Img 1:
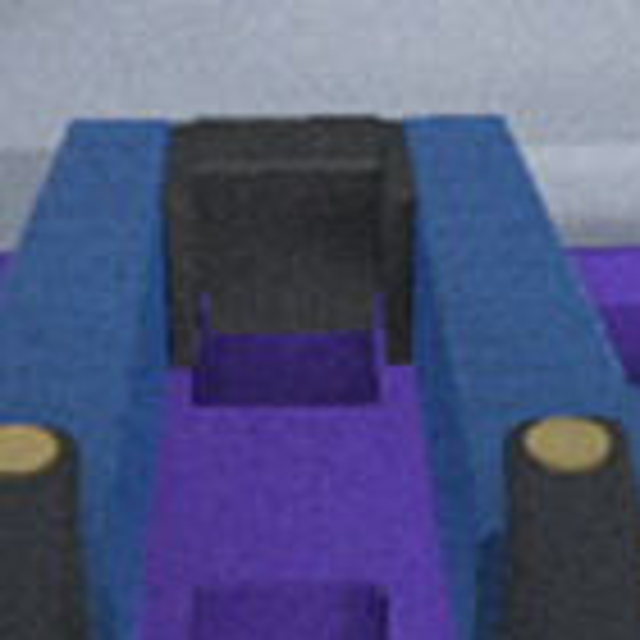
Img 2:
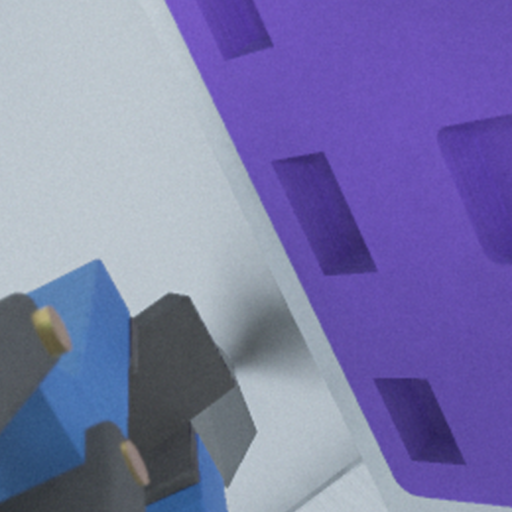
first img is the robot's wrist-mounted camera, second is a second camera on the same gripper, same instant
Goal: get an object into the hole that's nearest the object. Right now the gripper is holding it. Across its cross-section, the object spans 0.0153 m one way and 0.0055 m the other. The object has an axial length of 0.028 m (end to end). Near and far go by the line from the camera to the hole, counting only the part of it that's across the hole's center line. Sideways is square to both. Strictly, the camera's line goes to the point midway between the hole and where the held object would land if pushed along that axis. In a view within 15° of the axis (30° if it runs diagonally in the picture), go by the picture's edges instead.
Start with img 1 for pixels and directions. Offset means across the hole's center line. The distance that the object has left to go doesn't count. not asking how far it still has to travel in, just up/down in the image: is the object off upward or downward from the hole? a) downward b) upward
a
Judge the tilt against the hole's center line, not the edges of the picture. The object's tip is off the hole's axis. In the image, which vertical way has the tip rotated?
Down
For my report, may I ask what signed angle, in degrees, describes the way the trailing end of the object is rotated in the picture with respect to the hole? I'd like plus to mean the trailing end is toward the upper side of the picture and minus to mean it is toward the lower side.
+13°
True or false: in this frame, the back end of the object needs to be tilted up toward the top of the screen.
False
